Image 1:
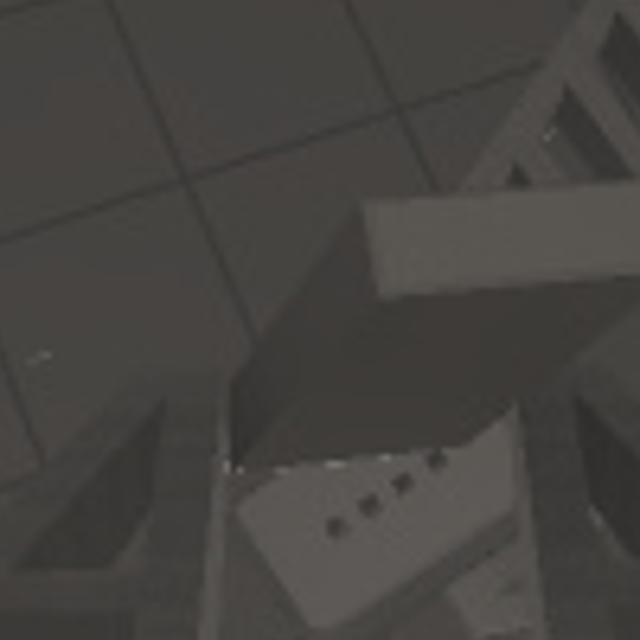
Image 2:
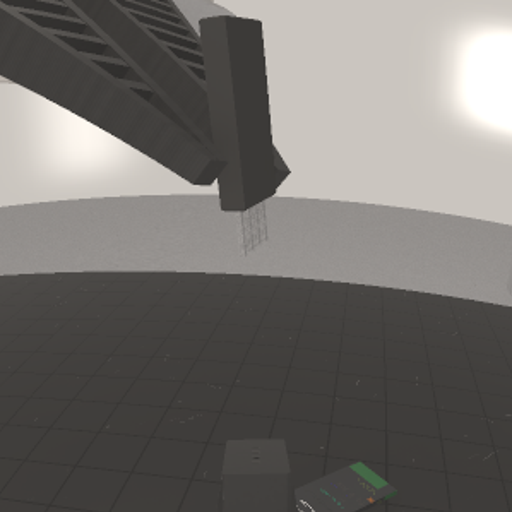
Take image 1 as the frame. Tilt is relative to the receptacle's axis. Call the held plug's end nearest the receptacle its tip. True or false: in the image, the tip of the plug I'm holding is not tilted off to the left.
False

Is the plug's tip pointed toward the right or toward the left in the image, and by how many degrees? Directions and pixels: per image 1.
Toward the left, 19°

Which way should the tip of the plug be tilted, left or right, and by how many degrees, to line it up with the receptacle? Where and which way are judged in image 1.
Right, 19 degrees

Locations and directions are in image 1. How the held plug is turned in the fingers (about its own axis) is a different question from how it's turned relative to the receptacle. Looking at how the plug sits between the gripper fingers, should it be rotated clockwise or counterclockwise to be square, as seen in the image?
Clockwise

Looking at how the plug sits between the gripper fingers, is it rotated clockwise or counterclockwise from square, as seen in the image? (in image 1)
Counterclockwise

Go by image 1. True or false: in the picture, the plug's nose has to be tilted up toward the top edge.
True

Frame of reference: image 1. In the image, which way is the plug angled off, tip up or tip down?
Tip down

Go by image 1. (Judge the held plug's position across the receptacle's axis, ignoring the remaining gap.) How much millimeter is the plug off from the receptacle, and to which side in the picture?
2 mm to the left

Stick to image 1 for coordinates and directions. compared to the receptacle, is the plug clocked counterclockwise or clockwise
clockwise

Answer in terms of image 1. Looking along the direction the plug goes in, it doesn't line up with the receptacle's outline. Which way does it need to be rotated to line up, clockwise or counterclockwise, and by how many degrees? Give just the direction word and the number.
counterclockwise 25

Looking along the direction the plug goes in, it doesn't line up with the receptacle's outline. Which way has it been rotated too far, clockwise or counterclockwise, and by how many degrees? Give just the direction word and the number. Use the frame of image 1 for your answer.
clockwise 25

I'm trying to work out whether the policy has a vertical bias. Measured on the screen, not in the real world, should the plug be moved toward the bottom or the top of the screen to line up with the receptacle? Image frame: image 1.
Top

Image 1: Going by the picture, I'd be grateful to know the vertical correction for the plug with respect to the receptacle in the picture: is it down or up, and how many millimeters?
Up, 1 mm
